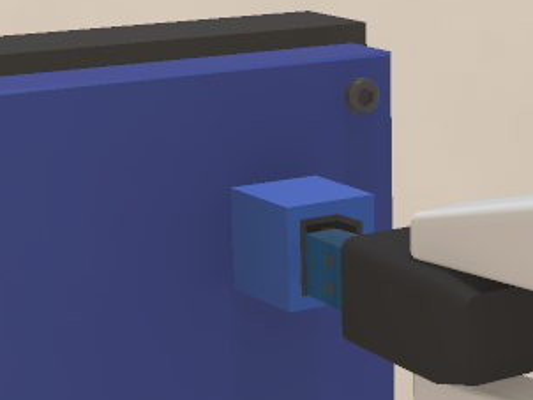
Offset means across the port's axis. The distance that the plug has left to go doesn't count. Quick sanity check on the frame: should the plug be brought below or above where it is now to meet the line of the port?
Above

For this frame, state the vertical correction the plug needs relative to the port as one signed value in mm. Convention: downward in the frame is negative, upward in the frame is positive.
+1 mm

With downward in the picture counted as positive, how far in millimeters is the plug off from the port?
+1 mm

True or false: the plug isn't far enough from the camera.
True

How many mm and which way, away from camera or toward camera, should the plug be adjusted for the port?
2 mm away from the camera.
